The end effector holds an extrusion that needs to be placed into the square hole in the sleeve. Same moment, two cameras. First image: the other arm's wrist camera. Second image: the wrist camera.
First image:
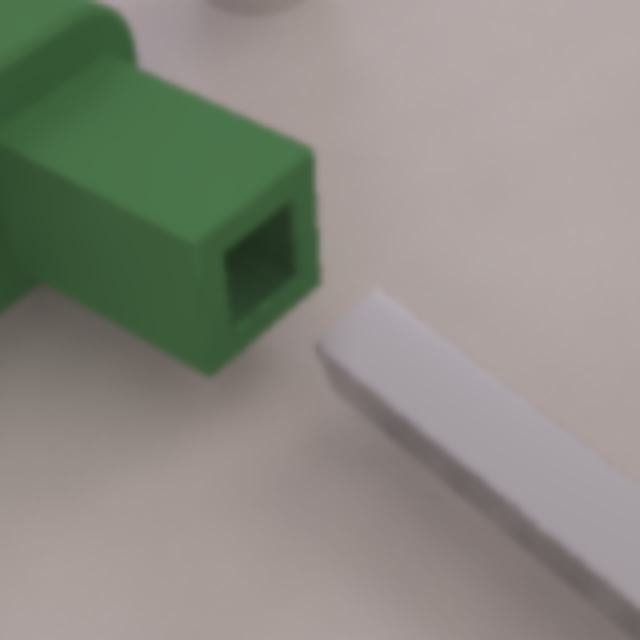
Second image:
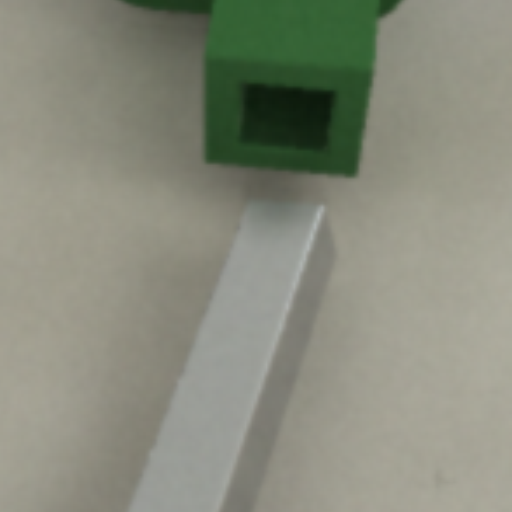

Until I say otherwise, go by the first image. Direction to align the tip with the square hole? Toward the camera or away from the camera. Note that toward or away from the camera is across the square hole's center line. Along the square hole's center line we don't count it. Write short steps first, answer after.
The first image: tip at (356, 341), square hole at (263, 266)
The second image: tip at (292, 228), square hole at (284, 120)
Let g be the gap along the axis, d the offset away from the first image's camera, and s the offset downward in the first image
s ≈ 2.7 mm
In the first image it looks 13.2 mm out along the axis: 0.85 g + 0.53 d = 13.2
In the second image it looks 2.6 mm across the axis (right is positive): 0.65 d - 0.76 s = 2.6
Solving: g = 11.1 mm, d = 7.2 mm
Final answer: Toward
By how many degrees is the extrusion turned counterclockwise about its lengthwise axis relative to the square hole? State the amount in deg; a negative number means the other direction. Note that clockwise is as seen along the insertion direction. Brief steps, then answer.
Across its tip, its midline runs from (324, 369) to (388, 313)
Matched to the square hole, that would run from (322, 362) to (390, 321)
So it's rolled about 15° counterclockwise
Final answer: +15
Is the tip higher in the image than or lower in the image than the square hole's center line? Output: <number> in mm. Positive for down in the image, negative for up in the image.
+2.7
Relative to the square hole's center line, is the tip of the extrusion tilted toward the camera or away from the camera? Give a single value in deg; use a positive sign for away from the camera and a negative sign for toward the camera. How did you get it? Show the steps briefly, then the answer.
If it were straight, the extrusion would be seen about 62° from end-on
It's seen about 56° from end-on
Its back end leans 62 - 56 = 6° toward the camera, so its tip points away from the camera
Final answer: +6
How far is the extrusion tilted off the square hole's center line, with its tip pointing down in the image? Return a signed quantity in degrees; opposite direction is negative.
-8
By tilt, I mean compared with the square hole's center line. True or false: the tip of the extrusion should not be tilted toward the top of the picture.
True
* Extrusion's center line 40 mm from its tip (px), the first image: (617, 547)
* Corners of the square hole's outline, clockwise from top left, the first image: (226, 254), (293, 200), (298, 277), (234, 330)
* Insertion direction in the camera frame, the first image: [-0.73, -0.45, 0.50]
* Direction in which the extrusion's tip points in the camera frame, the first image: [-0.59, -0.56, 0.58]
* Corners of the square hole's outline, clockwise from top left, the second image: (240, 84), (333, 93), (325, 154), (237, 146)
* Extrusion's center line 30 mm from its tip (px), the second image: (218, 434)
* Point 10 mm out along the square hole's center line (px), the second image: (276, 183)
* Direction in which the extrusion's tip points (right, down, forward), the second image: [0.31, -0.78, 0.54]
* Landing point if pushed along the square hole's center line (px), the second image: (300, 160)
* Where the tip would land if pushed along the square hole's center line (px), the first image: (281, 302)
